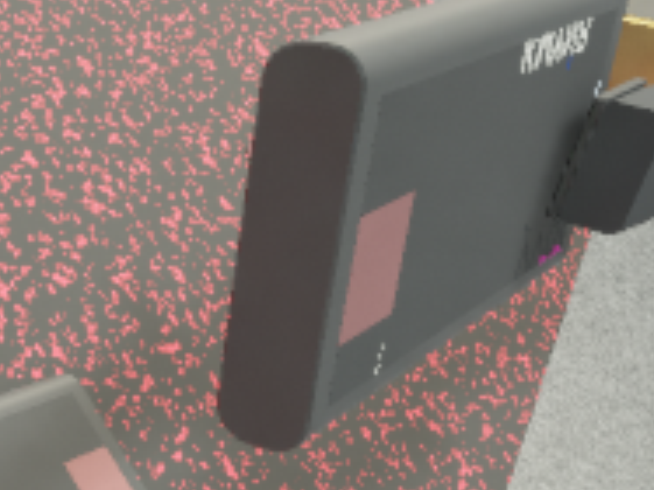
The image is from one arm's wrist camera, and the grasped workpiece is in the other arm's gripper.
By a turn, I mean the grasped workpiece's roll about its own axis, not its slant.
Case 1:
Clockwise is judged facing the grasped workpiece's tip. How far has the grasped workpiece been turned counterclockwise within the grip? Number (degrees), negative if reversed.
8
